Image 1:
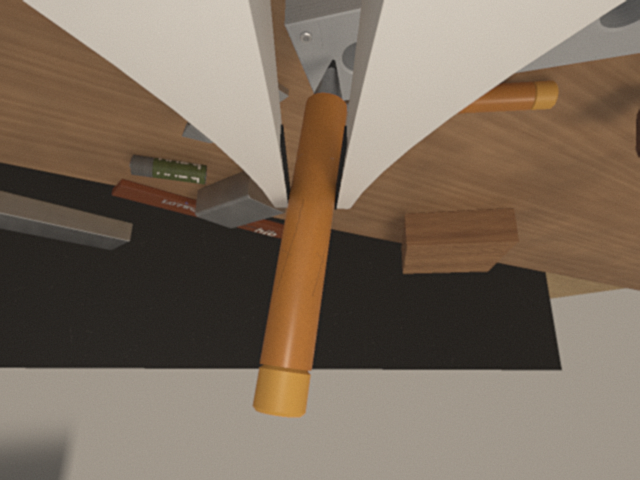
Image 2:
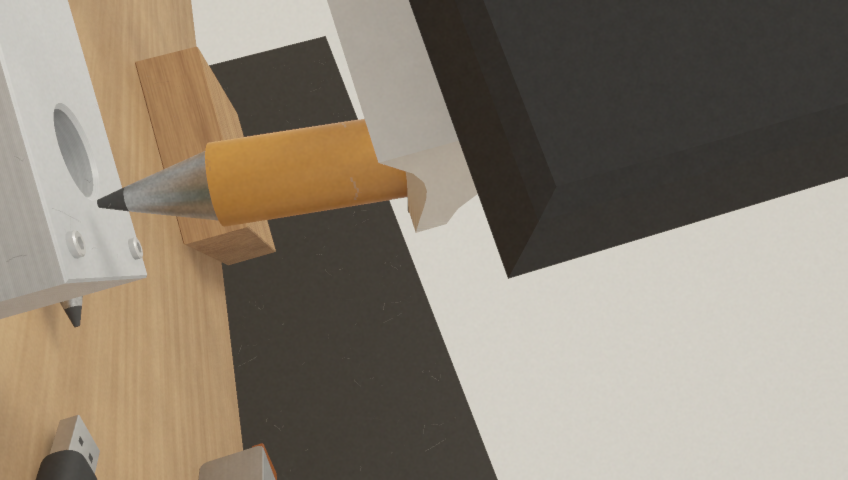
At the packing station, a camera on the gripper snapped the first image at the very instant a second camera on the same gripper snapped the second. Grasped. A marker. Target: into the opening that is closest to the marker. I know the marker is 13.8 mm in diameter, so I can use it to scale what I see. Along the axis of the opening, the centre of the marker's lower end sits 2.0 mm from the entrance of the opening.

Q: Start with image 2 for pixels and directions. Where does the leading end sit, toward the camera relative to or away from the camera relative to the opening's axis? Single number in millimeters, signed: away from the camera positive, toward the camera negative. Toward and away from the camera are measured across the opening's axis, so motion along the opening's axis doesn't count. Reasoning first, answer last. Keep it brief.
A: Image 2: leading end at (98, 203), opening at (77, 152)
Image 1: leading end at (333, 61), opening at (363, 59)
Let g be the gap along the axis, d the offset away from image 2's camera, and s the offset downward in image 2
s ≈ 8.8 mm
In image 2 it looks 0.3 mm out along the axis: 0.96 g + 0.28 d - 0.01 s = 0.3
In image 1 it looks -0.2 mm out along the axis: 0.74 g + 0.63 d + 0.22 s = -0.2
Solving: g = 2.1 mm, d = -5.9 mm
=> -5.9
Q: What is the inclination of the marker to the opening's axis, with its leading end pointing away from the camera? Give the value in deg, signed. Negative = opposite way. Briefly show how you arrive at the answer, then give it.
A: If it were straight, the marker would be seen about 74° from end-on
It's seen about 70° from end-on
Its back end leans 74 - 70 = 4° toward the camera, so its leading end points away from the camera
=> 4
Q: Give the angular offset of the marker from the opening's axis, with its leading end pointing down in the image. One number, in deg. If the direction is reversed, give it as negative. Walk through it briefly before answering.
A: Leading end at (98, 203)
30 mm back along its center line: (284, 174)
If it were straight, that would be at (281, 154)
The difference has a component of 19.6 px down in the image
At about 6.16 px/mm, that's 19.6 / 6.16 = 3.2 mm
Its back end leans asin(3.2 / 30) = 6° that way, so its leading end points up in the image
=> -6
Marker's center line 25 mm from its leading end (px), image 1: (324, 122)
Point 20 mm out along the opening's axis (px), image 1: (364, 107)
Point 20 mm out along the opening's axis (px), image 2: (197, 121)
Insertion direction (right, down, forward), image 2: [-0.95, 0.28, -0.11]
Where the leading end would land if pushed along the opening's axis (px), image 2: (85, 207)
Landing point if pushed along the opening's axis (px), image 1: (333, 56)
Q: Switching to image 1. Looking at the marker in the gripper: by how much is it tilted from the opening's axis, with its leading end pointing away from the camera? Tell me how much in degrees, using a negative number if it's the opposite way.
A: 1
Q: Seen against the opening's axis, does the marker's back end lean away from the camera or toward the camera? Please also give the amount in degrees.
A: Toward, 1°
